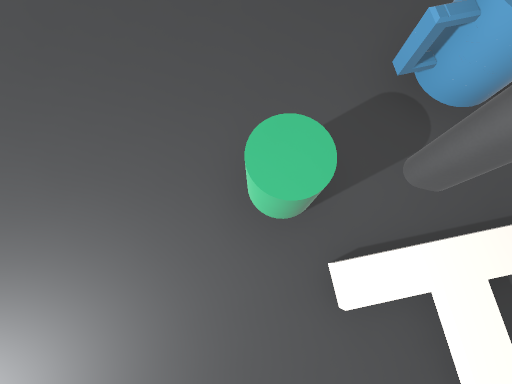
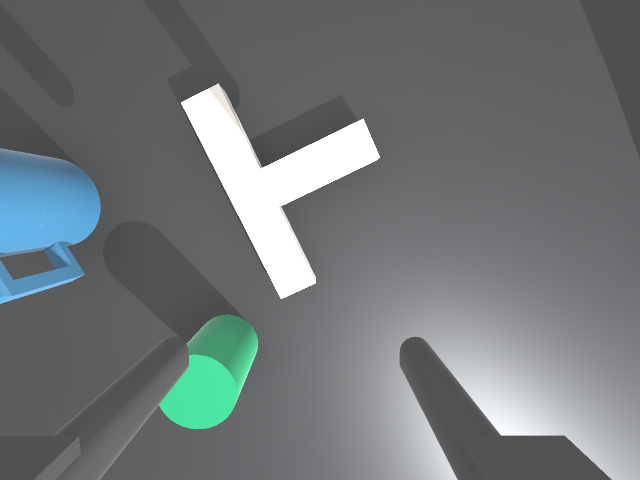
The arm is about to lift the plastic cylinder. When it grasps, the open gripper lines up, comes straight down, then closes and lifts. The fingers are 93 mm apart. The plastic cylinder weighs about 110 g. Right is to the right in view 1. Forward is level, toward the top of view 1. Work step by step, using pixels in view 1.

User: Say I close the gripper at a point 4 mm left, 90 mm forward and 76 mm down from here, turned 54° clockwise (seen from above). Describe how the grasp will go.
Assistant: Open fingertips: (264, 177) and (391, 127)
Their height above the table: 31 mm
Way in: a finger hits the plastic cylinder at (259, 178).
Answer: A finger hits the plastic cylinder on the way in.
